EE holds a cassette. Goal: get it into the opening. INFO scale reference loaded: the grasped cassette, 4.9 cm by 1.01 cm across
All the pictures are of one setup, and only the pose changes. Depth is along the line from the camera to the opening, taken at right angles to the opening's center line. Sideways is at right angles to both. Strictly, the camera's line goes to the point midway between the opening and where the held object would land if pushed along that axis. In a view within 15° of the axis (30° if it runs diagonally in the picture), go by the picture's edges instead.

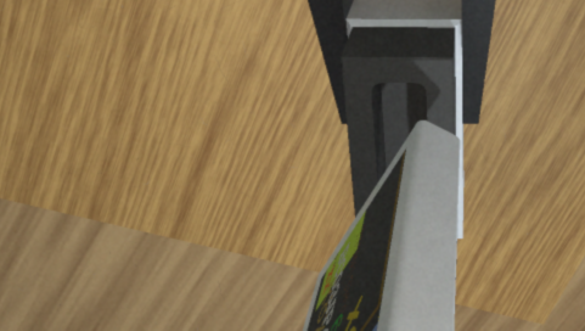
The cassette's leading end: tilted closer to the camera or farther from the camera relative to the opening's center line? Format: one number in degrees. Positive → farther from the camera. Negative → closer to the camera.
1.6
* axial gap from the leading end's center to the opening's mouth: 11.5 mm

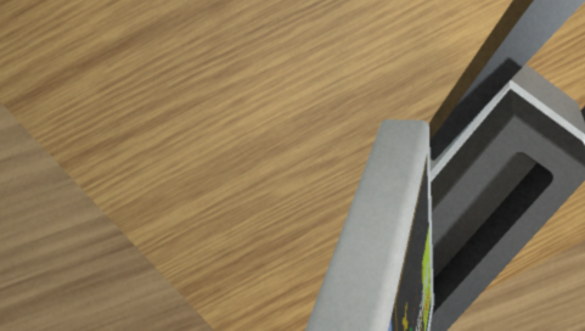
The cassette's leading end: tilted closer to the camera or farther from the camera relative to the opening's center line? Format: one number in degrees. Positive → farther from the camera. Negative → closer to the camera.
-4.0
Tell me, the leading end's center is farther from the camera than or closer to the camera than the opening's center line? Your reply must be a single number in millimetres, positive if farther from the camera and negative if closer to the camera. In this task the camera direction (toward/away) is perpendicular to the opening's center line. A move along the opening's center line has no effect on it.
-11.9
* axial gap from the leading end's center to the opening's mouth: 12.1 mm

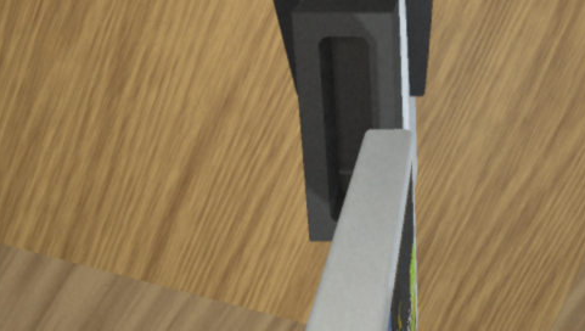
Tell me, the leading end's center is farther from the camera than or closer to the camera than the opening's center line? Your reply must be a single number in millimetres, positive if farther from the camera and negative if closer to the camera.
6.8
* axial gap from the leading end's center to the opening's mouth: 26.2 mm

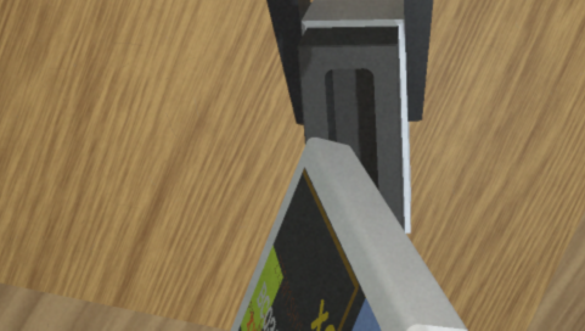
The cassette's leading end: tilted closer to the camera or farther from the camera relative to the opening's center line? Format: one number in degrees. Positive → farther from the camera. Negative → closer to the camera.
5.9
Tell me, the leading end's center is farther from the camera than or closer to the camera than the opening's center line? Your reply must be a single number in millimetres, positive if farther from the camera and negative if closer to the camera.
5.6
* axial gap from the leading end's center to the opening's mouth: 31.2 mm

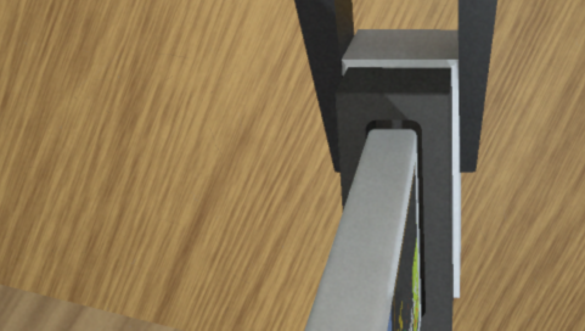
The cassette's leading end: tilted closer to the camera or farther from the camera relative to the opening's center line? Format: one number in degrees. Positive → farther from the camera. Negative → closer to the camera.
0.0
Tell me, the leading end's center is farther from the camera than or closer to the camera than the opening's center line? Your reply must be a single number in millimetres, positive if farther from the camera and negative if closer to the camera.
0.0
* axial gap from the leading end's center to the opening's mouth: 2.0 mm

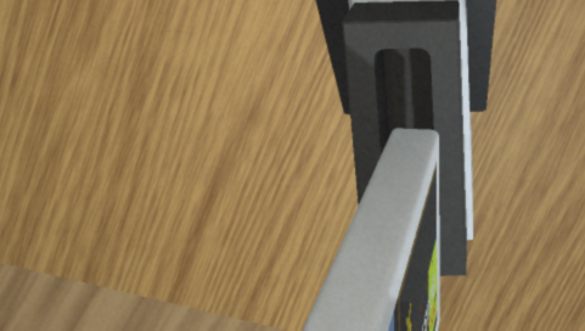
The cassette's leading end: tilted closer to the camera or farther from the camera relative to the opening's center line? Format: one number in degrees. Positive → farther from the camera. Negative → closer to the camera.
-0.9
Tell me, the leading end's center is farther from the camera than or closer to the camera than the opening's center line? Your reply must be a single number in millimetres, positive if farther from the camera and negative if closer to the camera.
14.2
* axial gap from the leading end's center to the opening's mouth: 5.5 mm

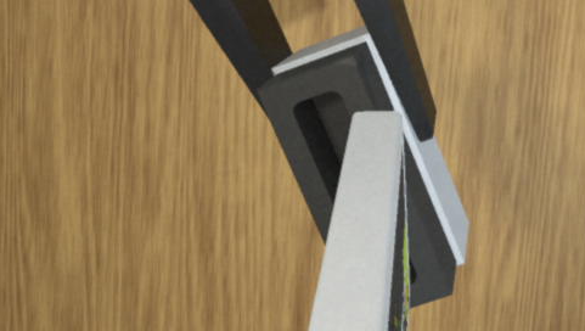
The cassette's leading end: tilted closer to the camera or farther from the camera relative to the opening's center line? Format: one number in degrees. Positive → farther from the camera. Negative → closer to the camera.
-10.8
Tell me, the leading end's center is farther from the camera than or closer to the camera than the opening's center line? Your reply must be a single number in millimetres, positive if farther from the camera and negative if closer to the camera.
-5.5
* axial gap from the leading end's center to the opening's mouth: 11.2 mm

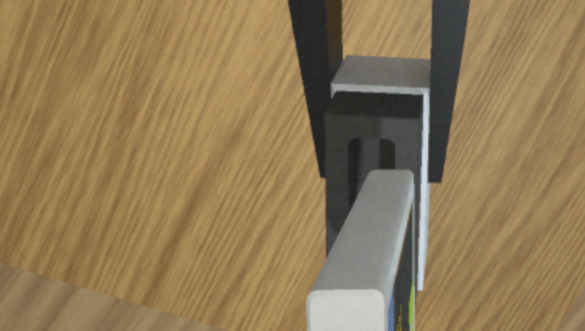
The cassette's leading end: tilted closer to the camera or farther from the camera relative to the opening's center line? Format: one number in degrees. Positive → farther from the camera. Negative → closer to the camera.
14.0
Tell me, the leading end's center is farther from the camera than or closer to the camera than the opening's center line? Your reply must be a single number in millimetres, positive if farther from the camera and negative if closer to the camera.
-7.0
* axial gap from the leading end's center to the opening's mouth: 29.1 mm
